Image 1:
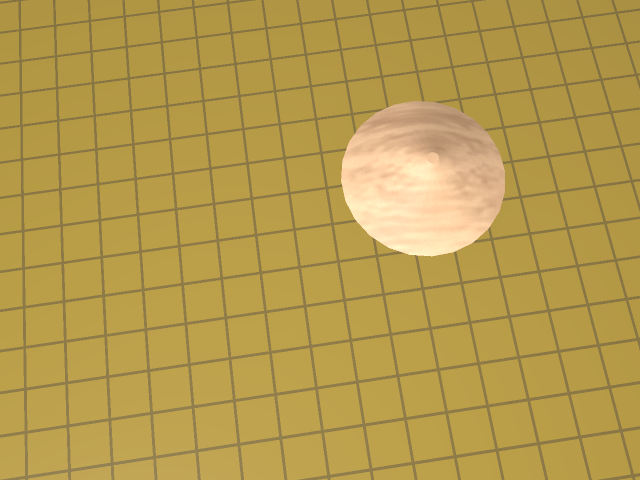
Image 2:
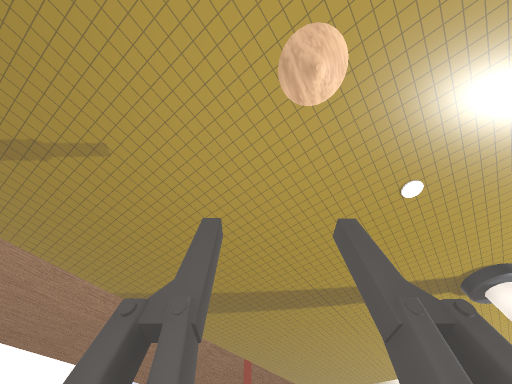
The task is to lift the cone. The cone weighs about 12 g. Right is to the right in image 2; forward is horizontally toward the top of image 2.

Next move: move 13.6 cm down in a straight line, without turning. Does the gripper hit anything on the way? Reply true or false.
true
